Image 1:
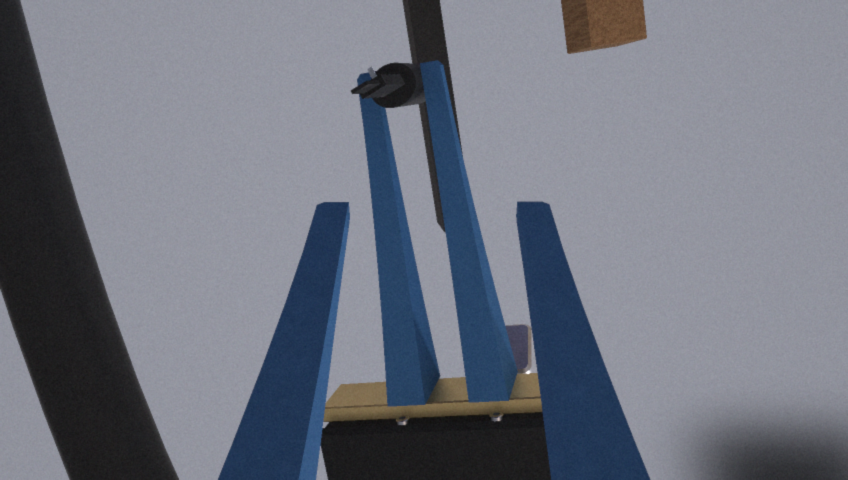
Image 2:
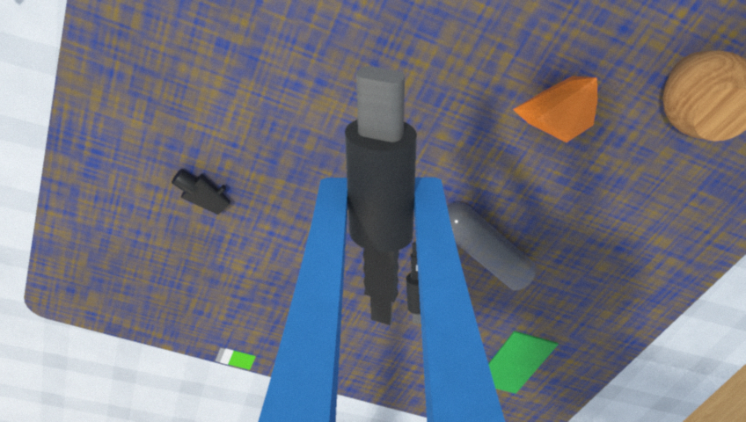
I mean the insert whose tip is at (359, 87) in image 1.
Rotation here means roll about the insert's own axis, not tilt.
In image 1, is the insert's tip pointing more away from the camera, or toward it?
Toward
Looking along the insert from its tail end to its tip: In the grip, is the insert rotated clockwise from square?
Yes
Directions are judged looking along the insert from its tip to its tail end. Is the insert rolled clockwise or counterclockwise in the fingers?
Counterclockwise
